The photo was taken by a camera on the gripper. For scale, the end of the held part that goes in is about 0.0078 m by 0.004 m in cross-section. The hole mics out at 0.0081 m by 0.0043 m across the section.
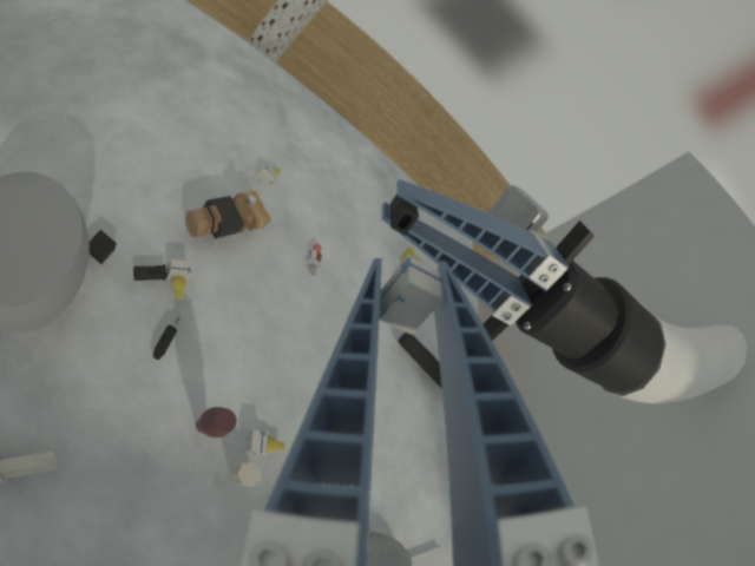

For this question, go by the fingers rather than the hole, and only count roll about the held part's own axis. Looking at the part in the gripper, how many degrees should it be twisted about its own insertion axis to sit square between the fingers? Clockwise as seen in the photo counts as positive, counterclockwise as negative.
-28.7°
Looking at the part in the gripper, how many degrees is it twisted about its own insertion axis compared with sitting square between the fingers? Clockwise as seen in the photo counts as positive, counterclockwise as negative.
28.7°
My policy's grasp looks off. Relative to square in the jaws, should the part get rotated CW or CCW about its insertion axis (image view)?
CCW
